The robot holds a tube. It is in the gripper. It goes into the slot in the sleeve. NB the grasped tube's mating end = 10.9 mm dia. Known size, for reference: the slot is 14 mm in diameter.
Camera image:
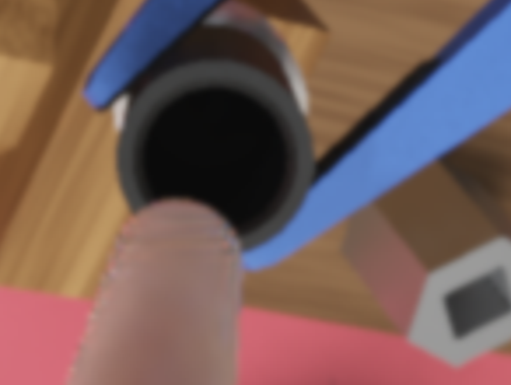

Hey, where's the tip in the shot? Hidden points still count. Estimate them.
(176, 263)
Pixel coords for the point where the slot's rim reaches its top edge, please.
(215, 87)
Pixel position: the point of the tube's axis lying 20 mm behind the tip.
(167, 315)
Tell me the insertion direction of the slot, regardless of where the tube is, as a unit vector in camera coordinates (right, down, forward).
[0.06, -0.13, 0.99]
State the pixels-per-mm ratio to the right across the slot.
10.5
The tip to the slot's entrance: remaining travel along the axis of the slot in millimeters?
Hard to tell when looking along the axis: roughly 18 to 42 mm. A look from the side would help.
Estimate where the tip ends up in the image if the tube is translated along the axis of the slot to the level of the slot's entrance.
(178, 202)
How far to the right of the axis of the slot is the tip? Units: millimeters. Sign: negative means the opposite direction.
-3
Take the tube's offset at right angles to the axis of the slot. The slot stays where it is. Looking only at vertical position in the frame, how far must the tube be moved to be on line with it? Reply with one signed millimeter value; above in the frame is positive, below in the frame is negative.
+4 mm
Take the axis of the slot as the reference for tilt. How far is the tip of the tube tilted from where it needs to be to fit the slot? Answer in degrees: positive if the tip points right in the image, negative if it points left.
+2°
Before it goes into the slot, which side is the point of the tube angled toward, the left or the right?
It's angled toward the right.
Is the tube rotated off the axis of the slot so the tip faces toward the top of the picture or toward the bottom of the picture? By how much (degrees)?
1° up
